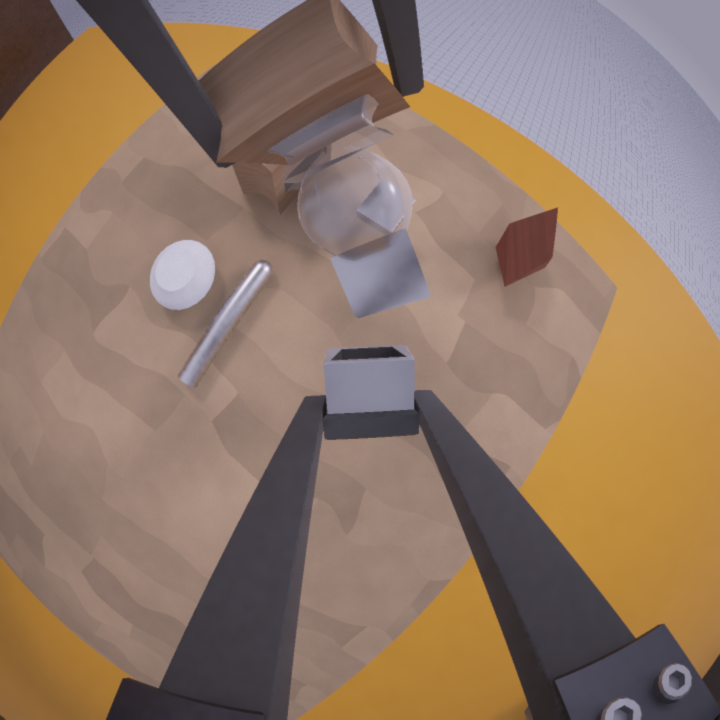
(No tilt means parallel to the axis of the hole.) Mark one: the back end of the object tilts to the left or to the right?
left
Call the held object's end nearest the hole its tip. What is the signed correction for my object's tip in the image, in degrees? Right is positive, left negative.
-20°
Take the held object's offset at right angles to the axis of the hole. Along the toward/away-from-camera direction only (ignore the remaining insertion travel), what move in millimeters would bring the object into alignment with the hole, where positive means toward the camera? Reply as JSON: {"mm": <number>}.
{"mm": -4.7}
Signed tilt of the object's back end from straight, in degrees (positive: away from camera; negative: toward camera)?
-4°
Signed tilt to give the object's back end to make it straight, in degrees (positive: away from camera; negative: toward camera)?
+4°
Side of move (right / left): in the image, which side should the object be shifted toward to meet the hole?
Left
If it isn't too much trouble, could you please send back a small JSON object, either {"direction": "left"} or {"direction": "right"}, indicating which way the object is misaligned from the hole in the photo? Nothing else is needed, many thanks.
{"direction": "right"}
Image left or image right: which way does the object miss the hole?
Image right
